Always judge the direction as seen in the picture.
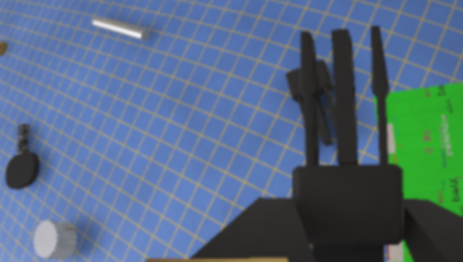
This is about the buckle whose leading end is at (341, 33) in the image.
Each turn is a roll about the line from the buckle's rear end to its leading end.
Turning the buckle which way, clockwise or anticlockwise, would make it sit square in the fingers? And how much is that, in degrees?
22° clockwise
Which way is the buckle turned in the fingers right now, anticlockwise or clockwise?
Anticlockwise
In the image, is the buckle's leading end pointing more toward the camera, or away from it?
Away
